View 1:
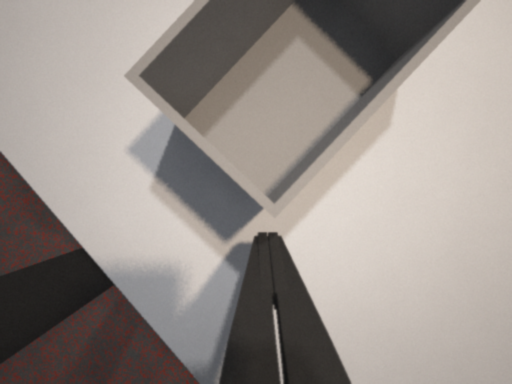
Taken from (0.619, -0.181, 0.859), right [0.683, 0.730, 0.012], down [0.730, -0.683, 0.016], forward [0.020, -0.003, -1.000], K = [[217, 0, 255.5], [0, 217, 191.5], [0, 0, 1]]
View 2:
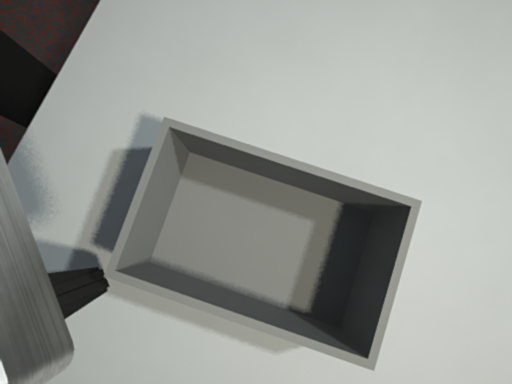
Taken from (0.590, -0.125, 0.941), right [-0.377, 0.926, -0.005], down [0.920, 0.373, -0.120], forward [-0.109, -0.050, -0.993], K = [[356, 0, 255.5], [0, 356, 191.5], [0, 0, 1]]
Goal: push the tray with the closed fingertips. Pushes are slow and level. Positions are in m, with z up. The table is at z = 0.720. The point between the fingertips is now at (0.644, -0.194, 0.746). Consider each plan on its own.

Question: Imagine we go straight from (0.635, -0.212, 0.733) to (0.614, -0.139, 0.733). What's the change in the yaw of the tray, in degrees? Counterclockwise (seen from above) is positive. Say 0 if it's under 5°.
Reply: 13

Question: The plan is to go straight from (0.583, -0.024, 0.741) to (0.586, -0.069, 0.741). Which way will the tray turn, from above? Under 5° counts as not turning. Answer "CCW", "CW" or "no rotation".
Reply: no rotation

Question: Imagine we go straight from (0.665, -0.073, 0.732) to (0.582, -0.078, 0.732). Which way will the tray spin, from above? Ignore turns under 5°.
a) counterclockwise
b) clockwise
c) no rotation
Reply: a
